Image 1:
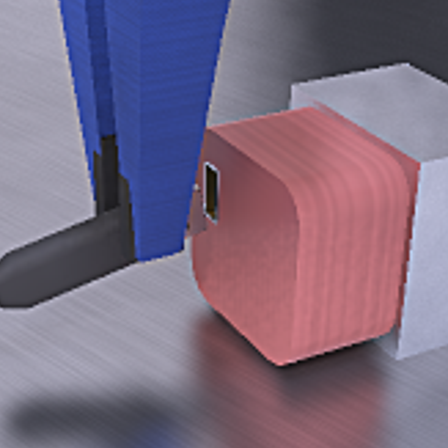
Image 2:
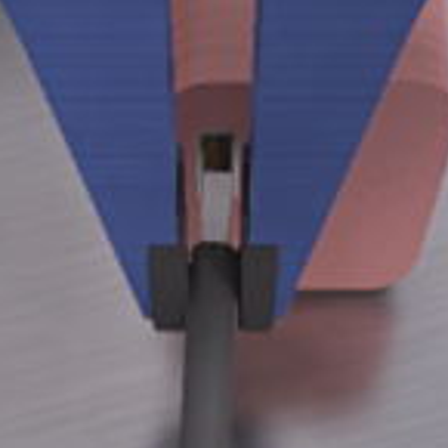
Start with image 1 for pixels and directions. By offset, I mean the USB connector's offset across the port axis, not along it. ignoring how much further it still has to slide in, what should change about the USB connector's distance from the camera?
make it closer
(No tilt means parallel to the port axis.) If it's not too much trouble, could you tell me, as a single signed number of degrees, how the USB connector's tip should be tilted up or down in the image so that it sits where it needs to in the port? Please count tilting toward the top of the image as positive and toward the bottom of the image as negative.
-9°
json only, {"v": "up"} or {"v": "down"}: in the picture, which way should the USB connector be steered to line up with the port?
{"v": "up"}
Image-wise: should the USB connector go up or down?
Up
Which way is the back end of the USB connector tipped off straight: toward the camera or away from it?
The back end is tipped away from the camera.
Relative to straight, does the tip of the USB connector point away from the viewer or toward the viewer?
toward
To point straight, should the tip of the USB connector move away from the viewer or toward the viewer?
away
